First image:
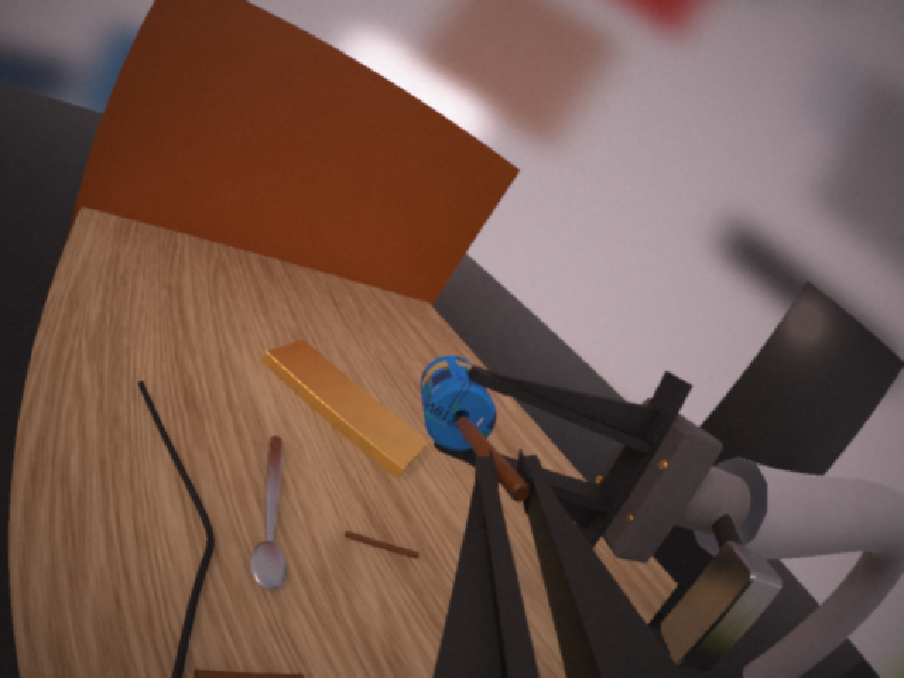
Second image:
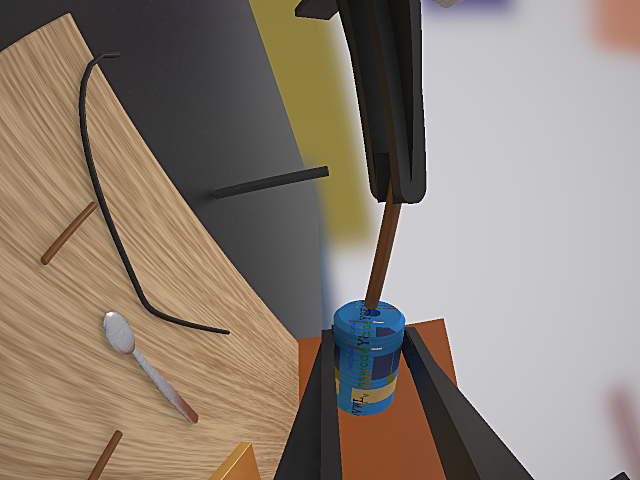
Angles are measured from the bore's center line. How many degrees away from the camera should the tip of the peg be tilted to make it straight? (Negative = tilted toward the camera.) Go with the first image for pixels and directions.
-3°
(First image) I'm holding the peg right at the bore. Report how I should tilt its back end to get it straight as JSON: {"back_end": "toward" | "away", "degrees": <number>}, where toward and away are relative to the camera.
{"back_end": "away", "degrees": 3}
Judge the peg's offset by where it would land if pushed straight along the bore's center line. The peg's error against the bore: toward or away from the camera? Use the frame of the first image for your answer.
Away
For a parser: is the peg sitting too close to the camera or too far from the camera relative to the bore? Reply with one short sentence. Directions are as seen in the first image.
It is too far from the camera.
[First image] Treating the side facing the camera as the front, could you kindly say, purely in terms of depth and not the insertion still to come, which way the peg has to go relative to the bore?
Toward the front
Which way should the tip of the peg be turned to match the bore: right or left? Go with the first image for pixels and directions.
Right
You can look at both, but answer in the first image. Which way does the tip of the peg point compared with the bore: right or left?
Left
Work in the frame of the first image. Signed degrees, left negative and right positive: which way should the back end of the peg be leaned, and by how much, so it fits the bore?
-8°
